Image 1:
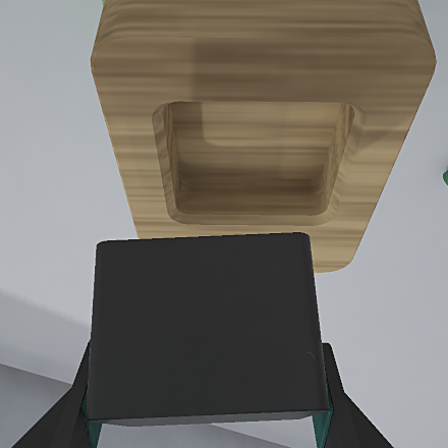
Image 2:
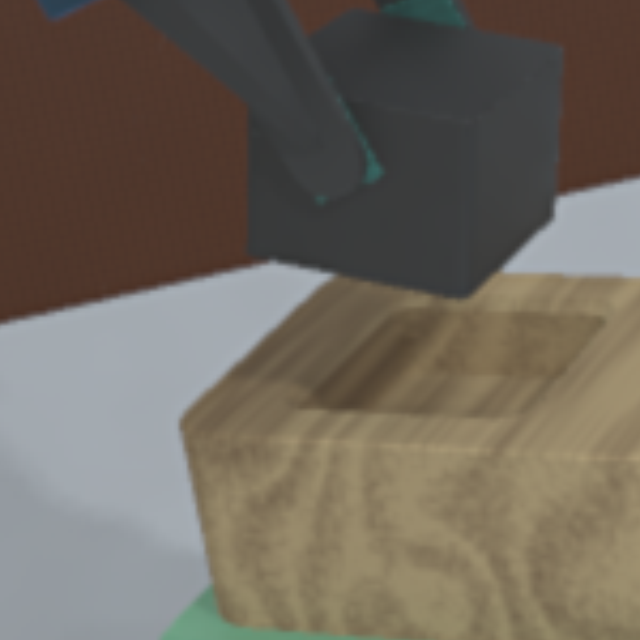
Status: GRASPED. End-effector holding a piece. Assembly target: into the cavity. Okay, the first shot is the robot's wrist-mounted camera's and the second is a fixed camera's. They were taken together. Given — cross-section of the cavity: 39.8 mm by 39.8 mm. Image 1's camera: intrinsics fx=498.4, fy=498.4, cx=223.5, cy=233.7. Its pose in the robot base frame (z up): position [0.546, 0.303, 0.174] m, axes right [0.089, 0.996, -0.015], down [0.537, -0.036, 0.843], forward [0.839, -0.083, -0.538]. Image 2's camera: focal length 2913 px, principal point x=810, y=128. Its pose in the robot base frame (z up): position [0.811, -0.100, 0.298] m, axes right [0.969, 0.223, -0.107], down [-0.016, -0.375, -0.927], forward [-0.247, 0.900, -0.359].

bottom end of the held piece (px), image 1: x=207, y=270
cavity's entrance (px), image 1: x=254, y=173
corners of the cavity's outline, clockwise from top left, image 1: x=159, y=108, x=359, y=110, x=325, y=221, x=176, y=220
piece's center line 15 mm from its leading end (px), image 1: x=209, y=343
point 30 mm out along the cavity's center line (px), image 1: x=257, y=289
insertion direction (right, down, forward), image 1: [0.01, -0.84, 0.54]
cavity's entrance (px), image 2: x=453, y=352
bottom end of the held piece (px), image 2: x=404, y=234
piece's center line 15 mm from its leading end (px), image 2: x=406, y=146
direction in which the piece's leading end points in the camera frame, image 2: [-0.08, 0.93, 0.36]
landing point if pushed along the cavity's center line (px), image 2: x=429, y=380
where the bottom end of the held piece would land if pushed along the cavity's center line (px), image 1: x=210, y=173
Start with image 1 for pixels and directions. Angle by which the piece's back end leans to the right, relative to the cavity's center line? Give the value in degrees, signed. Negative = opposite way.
3
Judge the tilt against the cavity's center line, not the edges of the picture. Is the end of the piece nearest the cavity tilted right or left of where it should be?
left
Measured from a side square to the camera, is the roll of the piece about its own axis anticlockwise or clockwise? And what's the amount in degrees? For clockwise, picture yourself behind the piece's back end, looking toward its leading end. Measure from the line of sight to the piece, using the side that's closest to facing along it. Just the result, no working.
2 degrees anticlockwise
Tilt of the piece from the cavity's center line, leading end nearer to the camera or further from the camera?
nearer
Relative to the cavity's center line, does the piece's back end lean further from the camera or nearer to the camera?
further
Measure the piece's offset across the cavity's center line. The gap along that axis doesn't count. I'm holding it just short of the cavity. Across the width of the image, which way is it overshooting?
To the left.
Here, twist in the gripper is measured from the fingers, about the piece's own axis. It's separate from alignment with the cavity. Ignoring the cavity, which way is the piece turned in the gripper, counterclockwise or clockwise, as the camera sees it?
It's turned counterclockwise in the gripper.
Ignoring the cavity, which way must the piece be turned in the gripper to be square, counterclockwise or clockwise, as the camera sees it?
It must be turned clockwise in the gripper.
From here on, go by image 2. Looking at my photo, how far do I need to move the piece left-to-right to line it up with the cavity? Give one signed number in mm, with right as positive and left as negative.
+5 mm
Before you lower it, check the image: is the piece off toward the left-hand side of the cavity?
Yes
